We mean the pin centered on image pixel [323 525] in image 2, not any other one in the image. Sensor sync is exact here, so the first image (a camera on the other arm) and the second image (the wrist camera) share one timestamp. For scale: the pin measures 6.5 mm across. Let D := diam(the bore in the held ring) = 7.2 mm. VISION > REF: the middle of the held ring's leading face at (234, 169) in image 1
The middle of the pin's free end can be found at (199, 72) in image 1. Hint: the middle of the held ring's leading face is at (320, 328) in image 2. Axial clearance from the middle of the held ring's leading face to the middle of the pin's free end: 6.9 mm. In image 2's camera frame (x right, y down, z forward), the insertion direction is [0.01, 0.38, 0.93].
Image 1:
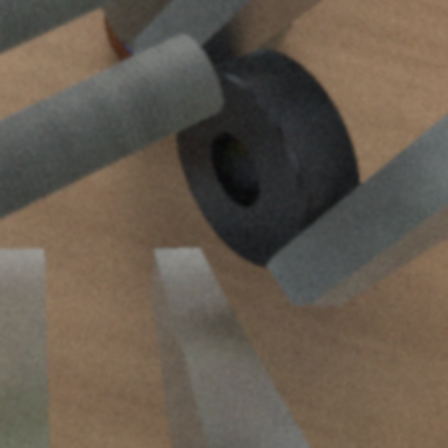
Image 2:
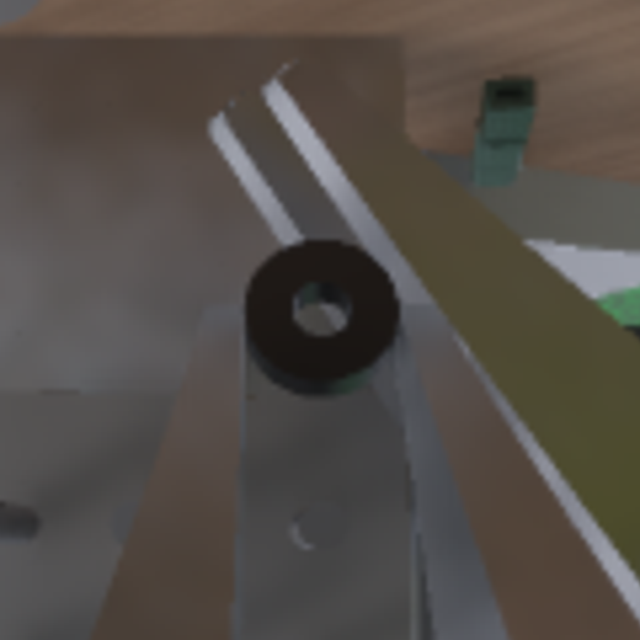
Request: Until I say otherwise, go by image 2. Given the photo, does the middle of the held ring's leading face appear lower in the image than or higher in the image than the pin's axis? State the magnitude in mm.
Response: 24.9 mm higher

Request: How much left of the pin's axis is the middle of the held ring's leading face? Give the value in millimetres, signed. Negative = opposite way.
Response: 0.4

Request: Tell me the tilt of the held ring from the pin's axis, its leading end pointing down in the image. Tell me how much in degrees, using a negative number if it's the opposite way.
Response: 13

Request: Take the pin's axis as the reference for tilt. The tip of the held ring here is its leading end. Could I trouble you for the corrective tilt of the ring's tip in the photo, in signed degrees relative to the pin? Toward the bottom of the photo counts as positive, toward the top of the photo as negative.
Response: -13°

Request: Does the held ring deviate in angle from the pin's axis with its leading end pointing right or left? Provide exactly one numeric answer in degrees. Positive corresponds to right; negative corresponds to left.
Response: 0

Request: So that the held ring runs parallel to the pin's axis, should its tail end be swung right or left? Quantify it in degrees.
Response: 0°
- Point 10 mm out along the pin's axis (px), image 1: (309, 19)
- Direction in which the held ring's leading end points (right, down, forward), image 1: [-0.86, 0.26, -0.45]
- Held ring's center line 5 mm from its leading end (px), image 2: (321, 313)
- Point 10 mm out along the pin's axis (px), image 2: (326, 524)
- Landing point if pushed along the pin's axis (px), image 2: (318, 336)
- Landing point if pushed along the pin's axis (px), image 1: (170, 202)

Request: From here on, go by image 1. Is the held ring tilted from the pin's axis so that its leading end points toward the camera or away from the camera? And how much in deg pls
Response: 12° toward

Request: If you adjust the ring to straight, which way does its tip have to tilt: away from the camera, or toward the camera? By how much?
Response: Away from the camera, 12 degrees

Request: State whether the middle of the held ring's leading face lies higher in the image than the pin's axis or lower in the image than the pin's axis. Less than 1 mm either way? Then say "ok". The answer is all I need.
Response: Lower

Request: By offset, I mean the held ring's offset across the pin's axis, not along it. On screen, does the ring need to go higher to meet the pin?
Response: Yes

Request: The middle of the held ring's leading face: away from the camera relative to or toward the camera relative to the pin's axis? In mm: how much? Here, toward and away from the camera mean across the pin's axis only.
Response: 23.4 mm away

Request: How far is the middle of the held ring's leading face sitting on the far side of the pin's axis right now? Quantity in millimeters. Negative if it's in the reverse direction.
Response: 23.4
